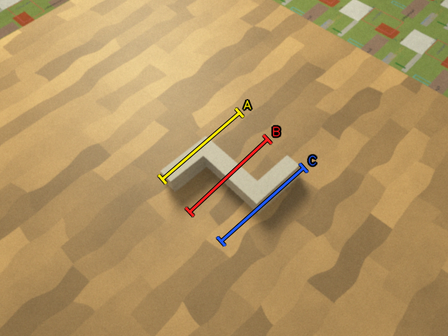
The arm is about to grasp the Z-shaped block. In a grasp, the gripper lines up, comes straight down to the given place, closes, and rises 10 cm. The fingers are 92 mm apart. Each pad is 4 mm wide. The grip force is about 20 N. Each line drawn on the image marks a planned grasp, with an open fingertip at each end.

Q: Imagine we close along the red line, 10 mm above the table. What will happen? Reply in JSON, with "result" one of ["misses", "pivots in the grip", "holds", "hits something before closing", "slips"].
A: {"result": "holds"}
